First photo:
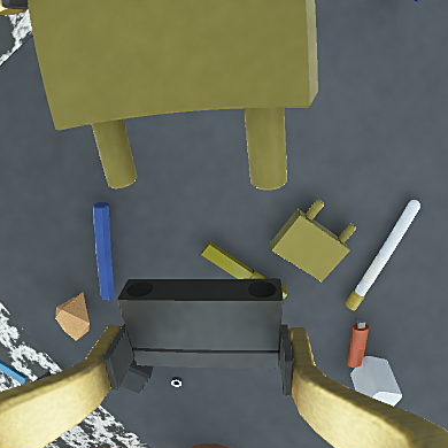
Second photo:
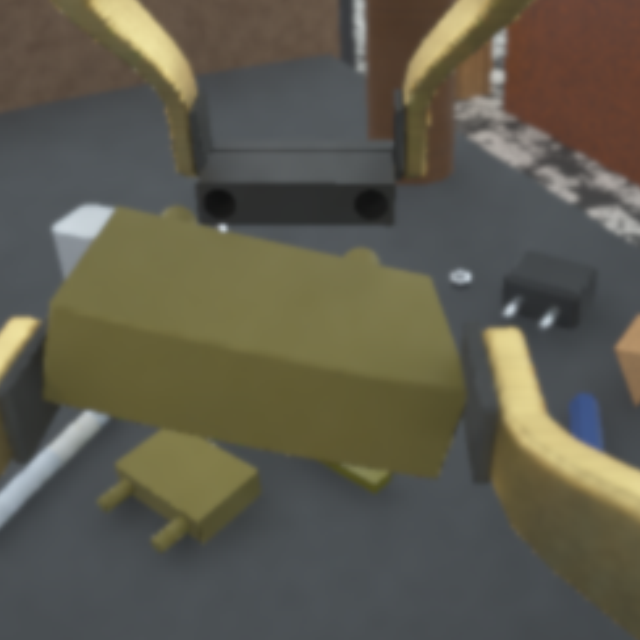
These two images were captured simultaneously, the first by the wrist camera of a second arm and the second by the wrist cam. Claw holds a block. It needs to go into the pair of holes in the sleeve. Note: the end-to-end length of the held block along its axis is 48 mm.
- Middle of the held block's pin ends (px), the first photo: (189, 182)
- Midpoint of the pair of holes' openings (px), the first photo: (199, 289)
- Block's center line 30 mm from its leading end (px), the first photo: (162, 21)
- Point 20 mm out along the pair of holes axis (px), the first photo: (192, 212)
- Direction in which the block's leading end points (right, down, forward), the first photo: [0.07, 0.77, 0.64]
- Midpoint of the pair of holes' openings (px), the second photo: (294, 204)
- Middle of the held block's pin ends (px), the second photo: (269, 244)
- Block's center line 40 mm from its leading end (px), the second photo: (255, 366)
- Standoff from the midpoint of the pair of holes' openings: 29.1 mm
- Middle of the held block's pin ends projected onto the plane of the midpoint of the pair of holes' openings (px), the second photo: (287, 171)
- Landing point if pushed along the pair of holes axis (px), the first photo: (200, 307)
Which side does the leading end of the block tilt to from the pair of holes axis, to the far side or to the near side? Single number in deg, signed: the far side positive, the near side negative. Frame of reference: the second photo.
9
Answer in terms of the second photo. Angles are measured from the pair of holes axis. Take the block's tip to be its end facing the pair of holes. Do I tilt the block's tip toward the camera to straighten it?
Yes.
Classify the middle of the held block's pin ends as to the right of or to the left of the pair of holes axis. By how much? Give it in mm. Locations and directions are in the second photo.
Left, 2.9 mm
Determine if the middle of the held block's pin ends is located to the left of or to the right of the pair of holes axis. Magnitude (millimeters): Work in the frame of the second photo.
Left, 2.9 mm
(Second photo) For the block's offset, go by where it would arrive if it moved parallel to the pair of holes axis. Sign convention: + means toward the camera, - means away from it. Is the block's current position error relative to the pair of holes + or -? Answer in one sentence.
The error is +.
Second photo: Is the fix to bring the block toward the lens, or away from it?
Away from the lens, 6.8 mm.
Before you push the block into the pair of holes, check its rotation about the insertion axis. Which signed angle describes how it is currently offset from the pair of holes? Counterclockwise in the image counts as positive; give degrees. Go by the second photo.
-15°
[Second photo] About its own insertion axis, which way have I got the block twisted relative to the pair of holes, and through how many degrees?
Clockwise, through 15 degrees.
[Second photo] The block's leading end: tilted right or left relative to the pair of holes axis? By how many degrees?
Left, 2°
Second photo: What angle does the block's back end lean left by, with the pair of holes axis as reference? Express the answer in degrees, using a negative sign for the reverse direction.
-2
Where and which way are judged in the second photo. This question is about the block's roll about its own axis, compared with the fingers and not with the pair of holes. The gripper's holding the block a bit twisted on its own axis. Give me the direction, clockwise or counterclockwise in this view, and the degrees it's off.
Clockwise, 15°
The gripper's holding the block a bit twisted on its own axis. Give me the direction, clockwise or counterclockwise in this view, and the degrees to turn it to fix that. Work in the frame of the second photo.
Counterclockwise, 15°
